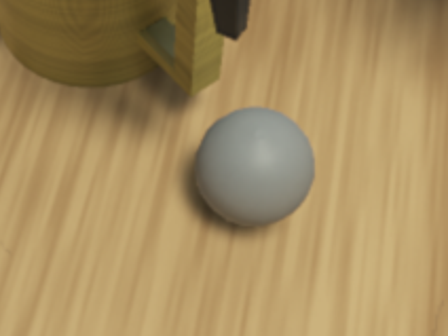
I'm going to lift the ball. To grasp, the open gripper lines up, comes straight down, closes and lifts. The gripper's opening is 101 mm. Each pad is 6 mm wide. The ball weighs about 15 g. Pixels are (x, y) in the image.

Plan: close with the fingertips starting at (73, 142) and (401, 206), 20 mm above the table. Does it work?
Yes
